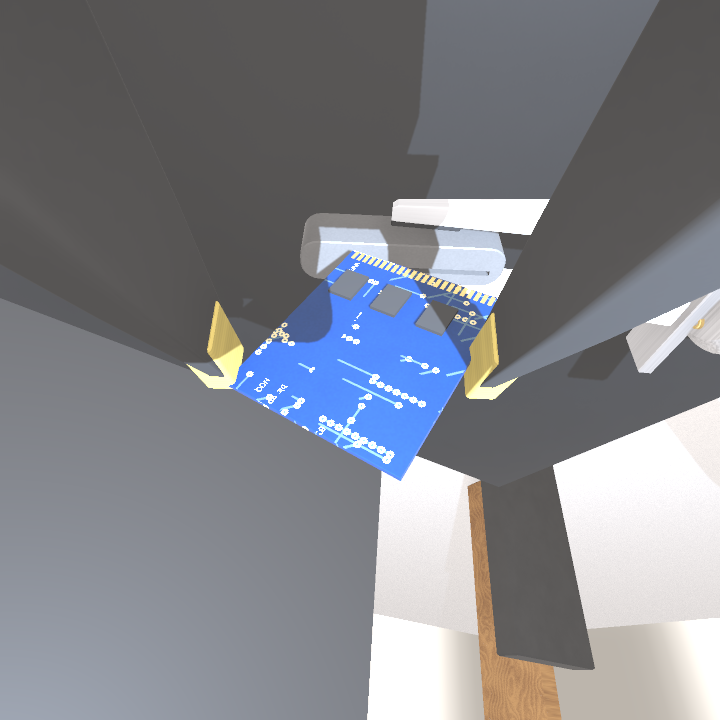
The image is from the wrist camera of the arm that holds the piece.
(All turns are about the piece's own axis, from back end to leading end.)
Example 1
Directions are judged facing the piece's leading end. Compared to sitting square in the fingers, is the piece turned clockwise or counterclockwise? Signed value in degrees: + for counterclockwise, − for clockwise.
-7.0

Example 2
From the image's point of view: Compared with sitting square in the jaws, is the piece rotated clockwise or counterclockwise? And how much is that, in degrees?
counterclockwise, 7.0°

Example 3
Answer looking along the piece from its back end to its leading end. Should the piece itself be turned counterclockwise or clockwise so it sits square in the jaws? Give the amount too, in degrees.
clockwise, 7.0°
